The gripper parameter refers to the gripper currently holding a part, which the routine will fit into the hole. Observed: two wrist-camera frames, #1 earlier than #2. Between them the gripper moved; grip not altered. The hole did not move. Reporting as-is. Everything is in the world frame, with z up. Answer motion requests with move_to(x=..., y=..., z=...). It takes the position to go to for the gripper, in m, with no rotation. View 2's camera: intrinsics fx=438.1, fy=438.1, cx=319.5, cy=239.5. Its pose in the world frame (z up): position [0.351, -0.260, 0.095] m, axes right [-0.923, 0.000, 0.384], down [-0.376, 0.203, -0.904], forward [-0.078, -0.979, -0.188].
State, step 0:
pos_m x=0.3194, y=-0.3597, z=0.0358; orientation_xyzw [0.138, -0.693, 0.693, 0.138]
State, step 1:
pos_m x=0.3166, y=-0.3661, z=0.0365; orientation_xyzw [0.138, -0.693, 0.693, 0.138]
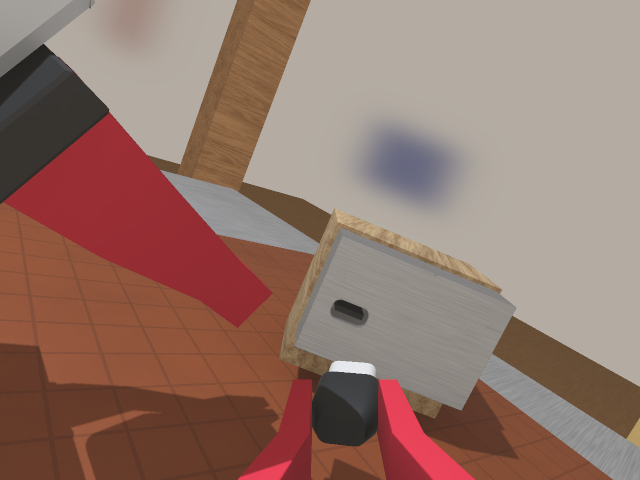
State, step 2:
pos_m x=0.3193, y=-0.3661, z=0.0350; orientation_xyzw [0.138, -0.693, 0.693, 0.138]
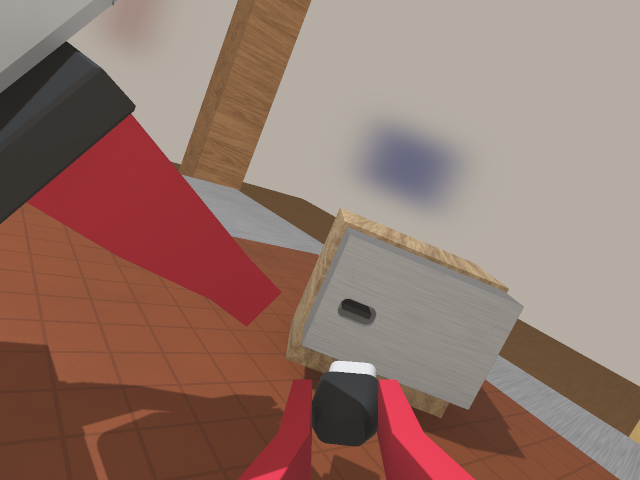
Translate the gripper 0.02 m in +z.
move_to(x=0.3193, y=-0.3661, z=0.0550)
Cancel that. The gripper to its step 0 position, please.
move_to(x=0.3194, y=-0.3597, z=0.0358)
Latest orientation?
[0.138, -0.693, 0.693, 0.138]
